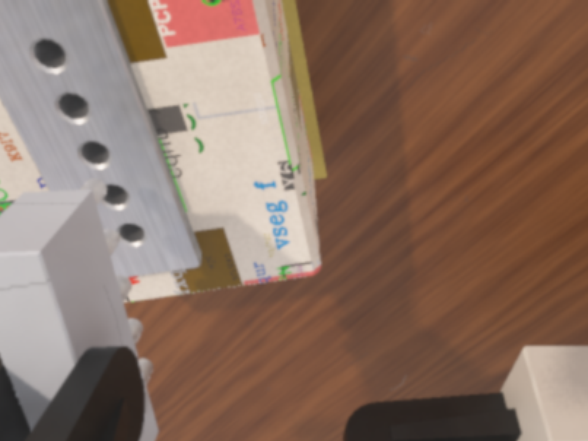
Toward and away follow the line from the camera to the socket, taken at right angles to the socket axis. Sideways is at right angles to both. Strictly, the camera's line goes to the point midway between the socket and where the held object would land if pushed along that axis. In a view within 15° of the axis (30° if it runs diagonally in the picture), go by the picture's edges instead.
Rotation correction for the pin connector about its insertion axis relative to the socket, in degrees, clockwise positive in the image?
-4
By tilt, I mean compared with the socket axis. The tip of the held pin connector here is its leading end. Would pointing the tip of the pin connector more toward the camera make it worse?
No
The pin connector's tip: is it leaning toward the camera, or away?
away
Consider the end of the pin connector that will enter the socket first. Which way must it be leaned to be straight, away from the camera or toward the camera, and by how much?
Toward the camera, 12°
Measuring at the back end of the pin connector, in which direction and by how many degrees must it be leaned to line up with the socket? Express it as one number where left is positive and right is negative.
-11°
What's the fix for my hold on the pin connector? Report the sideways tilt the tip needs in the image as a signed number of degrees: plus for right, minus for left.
-11°
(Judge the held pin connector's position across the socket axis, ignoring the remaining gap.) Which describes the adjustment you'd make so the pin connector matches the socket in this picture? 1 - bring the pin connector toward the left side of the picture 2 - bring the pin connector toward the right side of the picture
1
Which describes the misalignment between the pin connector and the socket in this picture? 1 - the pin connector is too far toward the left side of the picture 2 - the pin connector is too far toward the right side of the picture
2
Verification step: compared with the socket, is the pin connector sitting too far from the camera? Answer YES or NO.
YES
